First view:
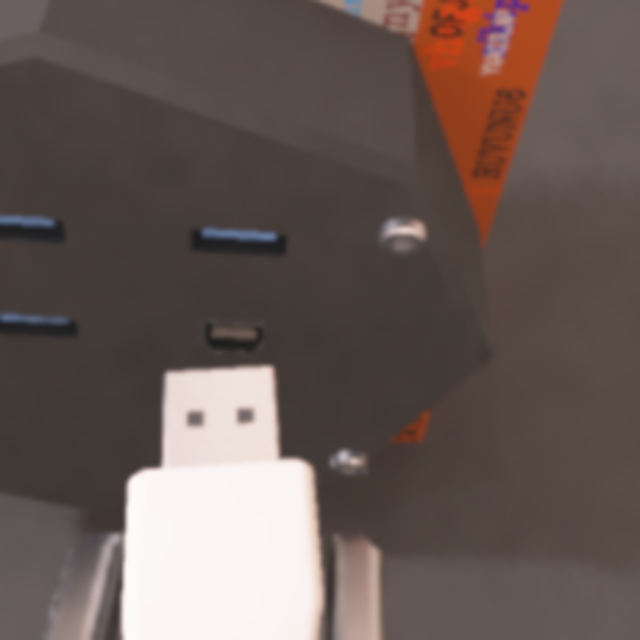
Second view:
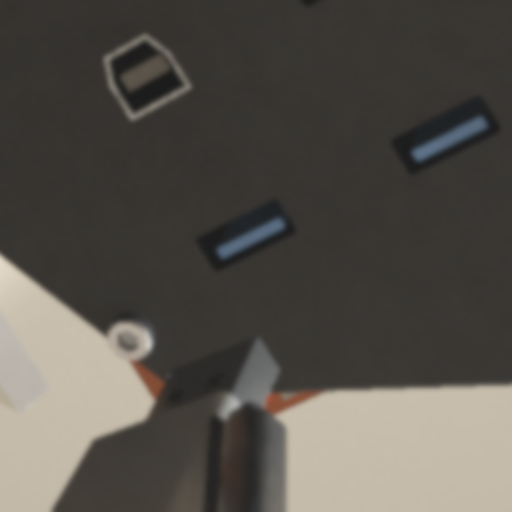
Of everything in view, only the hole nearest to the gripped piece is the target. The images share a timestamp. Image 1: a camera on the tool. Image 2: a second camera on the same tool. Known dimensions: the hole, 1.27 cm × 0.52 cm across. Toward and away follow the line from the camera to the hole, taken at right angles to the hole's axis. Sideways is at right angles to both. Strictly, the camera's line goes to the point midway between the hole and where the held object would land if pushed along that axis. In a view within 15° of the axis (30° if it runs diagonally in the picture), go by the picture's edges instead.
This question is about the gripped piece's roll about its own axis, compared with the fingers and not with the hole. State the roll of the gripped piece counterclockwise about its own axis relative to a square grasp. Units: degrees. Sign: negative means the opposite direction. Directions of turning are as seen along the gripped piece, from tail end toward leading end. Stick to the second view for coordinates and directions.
-7
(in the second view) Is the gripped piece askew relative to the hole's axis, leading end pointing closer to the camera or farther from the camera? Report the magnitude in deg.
6° closer
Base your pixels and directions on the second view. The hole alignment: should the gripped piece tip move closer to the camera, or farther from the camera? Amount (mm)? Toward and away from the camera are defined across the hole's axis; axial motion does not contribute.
2 mm closer
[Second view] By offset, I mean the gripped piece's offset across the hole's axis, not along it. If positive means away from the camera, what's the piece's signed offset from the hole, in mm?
+2 mm
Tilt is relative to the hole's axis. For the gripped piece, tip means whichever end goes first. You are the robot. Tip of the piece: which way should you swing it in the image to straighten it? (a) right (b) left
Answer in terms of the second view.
b
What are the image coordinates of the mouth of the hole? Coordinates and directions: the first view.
(238, 243)
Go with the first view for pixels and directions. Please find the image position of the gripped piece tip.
(219, 378)
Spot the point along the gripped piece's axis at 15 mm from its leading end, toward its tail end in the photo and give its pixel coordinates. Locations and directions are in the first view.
(221, 515)
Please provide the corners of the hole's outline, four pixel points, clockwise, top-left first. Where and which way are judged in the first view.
(190, 228), (287, 234), (285, 257), (190, 251)
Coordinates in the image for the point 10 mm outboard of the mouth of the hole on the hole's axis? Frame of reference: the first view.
(231, 311)
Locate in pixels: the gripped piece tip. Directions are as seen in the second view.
(225, 368)
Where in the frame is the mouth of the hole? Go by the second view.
(245, 235)
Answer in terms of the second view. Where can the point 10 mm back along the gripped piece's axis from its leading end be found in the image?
(191, 437)
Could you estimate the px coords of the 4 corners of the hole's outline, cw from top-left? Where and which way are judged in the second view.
(193, 239), (276, 197), (298, 232), (215, 273)
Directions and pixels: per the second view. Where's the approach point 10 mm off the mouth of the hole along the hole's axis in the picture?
(225, 279)
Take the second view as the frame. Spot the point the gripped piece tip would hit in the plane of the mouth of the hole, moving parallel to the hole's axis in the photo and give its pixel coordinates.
(266, 263)
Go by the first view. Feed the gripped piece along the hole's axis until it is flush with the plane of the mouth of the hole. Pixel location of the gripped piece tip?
(236, 223)
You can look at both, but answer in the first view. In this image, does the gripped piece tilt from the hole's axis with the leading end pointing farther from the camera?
Yes
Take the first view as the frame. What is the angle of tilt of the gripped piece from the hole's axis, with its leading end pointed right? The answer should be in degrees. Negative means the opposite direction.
-7
